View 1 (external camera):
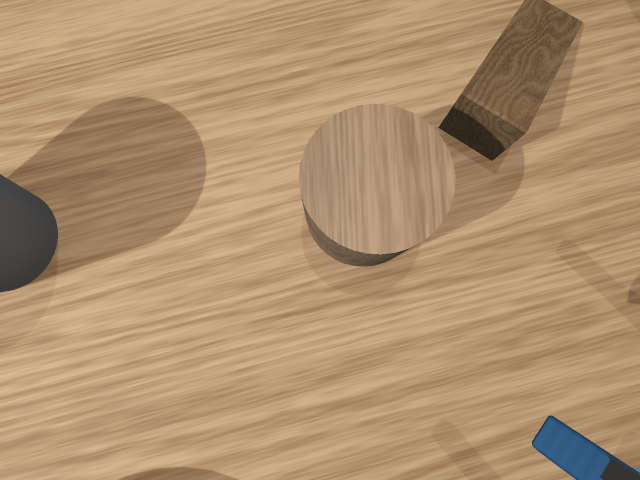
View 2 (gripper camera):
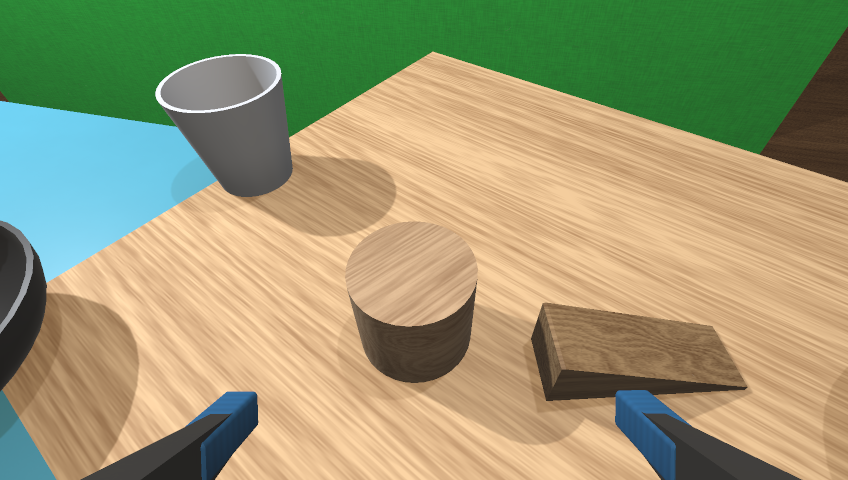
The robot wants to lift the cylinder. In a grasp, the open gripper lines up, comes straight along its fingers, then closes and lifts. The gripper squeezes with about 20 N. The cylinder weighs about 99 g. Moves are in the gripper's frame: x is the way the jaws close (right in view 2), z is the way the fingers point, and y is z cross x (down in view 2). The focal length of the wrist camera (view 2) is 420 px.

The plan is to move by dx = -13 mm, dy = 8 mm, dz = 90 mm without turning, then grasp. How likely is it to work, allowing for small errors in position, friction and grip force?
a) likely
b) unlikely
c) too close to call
c
